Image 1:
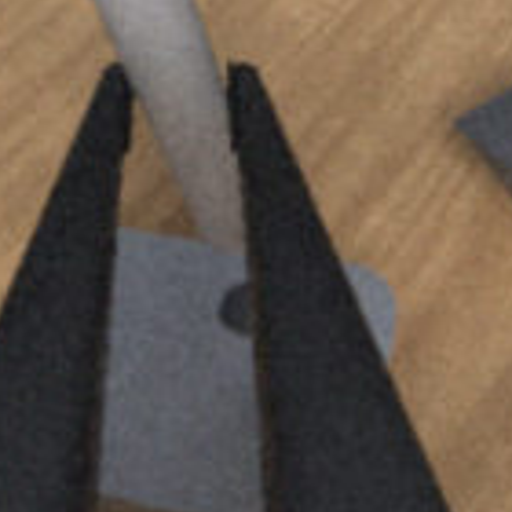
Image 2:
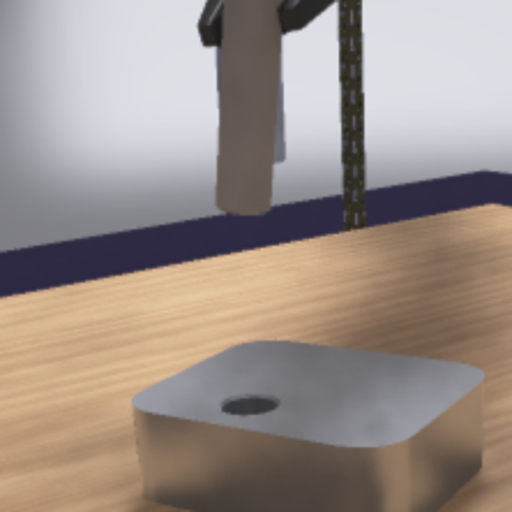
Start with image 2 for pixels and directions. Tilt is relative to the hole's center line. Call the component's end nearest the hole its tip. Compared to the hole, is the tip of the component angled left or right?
Left.

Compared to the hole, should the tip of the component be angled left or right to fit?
Right.

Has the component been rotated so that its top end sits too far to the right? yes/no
yes

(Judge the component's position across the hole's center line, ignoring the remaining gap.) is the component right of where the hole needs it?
yes

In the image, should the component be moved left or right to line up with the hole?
Left

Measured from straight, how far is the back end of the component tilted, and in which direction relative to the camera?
3°, toward the camera

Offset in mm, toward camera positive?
-5.6 mm
